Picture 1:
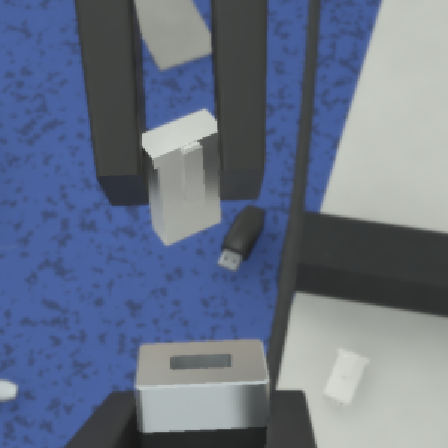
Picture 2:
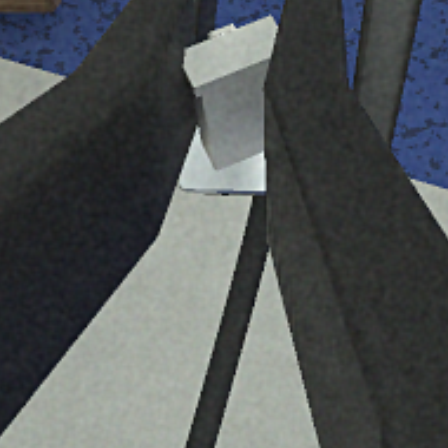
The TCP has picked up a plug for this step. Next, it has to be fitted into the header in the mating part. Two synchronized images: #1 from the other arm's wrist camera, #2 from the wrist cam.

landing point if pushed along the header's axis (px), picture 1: [193, 355]
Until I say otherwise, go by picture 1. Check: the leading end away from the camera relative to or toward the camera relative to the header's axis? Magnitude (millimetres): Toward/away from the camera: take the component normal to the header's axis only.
away, 2.6 mm
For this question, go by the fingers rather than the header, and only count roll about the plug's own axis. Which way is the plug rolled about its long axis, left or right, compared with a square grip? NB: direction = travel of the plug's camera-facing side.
right
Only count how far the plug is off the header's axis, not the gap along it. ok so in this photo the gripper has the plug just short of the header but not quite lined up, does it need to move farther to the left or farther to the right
farther to the right
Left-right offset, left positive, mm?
1.3 mm
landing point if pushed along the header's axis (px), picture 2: [266, 151]
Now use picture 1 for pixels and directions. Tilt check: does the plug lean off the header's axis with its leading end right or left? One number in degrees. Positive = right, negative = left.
1
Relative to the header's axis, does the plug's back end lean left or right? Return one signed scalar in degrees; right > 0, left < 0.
-1
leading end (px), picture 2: [246, 141]
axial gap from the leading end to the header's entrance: 24.1 mm
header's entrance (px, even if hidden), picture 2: [257, 132]
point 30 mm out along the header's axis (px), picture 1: [193, 195]
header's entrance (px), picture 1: [201, 361]
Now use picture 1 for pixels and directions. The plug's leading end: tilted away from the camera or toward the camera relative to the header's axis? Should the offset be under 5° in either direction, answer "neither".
away
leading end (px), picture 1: [186, 225]
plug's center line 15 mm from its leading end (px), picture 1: [181, 156]
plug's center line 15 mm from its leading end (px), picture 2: [236, 73]
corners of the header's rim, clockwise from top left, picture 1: [170, 356], [231, 353], [233, 367], [169, 370]
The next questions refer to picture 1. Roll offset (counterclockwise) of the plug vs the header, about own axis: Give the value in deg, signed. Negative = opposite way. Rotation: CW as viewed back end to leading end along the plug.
28
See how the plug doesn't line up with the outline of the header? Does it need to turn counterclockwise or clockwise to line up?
clockwise
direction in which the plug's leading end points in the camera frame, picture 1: [0.01, 0.55, 0.84]
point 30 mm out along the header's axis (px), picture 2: [230, 117]
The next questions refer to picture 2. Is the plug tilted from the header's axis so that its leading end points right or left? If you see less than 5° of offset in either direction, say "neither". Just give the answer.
neither
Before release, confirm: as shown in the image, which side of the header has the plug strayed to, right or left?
Right
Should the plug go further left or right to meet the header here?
left
